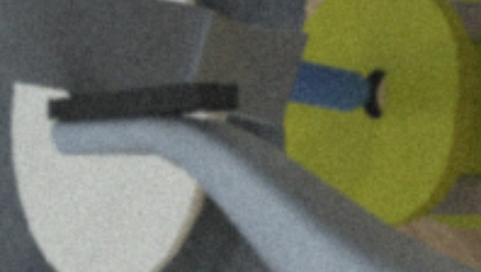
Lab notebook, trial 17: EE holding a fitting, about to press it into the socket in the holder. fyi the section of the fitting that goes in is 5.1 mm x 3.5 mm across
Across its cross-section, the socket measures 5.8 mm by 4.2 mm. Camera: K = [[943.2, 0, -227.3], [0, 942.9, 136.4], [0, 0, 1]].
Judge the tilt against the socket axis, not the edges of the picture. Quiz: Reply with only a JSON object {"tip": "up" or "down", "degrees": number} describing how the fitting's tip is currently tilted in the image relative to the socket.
{"tip": "down", "degrees": 7}
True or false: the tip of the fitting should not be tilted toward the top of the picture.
False
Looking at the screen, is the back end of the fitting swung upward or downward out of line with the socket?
upward
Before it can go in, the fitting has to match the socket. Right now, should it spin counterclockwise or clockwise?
counterclockwise
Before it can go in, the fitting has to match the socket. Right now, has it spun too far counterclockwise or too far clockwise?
clockwise
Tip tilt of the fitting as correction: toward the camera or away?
As correction, the tip should be tilted 10° toward the camera.
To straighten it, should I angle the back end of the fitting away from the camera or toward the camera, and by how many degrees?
Away from the camera, 10 degrees
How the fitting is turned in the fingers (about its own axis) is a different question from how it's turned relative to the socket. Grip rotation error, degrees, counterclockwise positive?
-15°
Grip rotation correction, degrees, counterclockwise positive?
+15°
